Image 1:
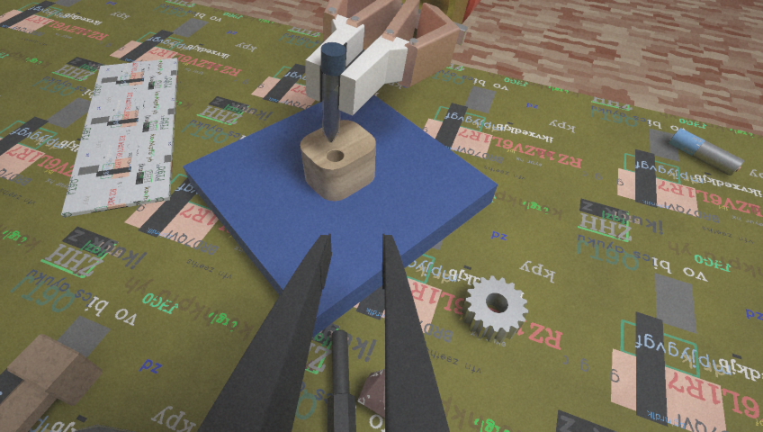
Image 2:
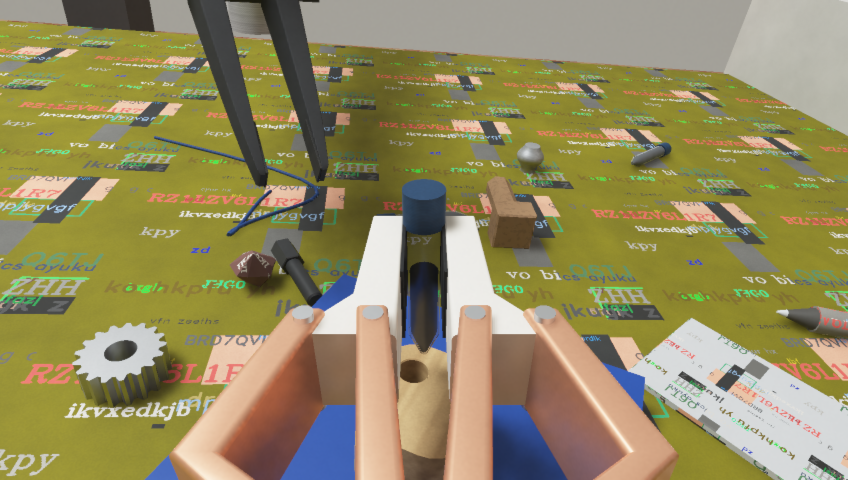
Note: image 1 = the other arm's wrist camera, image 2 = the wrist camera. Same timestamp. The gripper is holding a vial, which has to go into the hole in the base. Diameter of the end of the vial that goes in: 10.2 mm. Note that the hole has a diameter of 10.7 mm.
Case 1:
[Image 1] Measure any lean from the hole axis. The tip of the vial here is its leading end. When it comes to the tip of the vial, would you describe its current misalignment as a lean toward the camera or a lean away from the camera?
Away

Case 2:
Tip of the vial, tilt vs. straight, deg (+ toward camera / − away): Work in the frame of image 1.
-3°

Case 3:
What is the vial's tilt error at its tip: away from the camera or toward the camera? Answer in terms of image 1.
The tip is off by 3° away from the camera.

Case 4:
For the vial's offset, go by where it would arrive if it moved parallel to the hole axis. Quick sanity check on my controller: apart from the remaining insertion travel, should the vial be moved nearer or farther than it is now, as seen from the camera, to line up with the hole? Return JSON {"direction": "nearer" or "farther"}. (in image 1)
{"direction": "nearer"}

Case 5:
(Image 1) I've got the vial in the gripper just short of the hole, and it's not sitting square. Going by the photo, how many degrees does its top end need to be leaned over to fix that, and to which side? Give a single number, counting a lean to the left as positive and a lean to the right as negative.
5°

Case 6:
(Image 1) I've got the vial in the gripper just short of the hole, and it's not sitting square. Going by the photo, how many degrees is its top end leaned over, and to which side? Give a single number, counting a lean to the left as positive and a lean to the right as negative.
-5°

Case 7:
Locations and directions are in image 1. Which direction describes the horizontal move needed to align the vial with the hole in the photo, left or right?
Right
